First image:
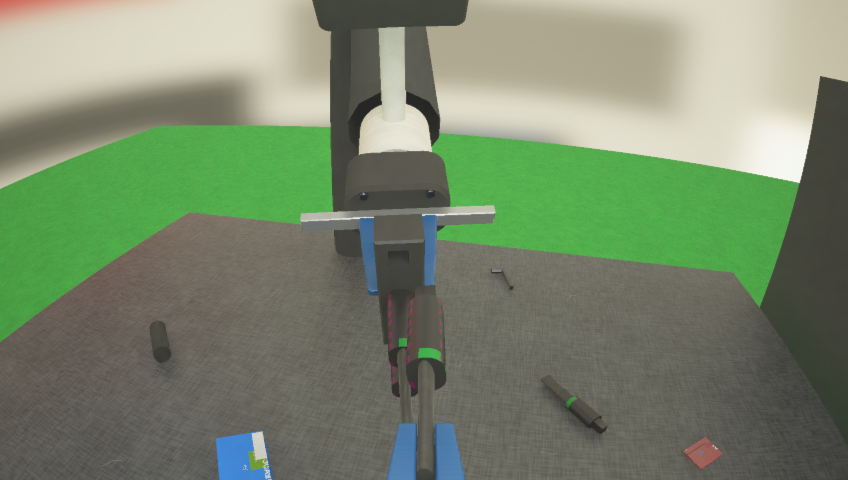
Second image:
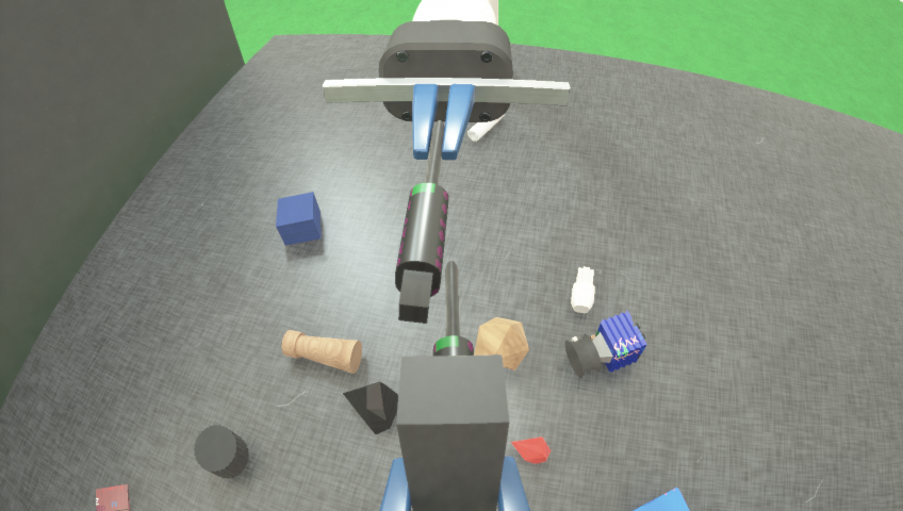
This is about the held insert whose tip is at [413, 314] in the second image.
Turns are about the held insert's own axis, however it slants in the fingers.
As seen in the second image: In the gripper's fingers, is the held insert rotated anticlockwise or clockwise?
clockwise
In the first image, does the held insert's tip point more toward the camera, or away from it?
away
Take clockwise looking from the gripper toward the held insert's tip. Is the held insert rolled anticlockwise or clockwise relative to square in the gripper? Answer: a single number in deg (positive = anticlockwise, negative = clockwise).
+7
